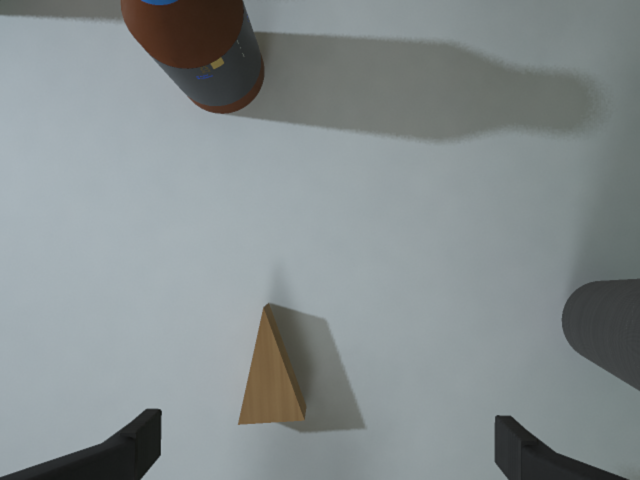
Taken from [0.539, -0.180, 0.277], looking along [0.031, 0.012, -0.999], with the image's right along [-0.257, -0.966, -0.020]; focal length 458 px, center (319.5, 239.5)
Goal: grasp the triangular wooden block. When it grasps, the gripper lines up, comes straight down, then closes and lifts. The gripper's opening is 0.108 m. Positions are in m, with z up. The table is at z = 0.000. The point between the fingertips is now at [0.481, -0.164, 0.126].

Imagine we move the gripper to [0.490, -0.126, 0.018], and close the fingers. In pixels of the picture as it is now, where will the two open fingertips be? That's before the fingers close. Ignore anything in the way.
[163, 359] and [354, 362]

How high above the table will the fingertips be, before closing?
0.018 m

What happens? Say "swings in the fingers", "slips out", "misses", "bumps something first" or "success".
success

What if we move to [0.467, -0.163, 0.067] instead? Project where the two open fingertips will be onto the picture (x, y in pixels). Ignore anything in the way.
[214, 412] and [453, 417]
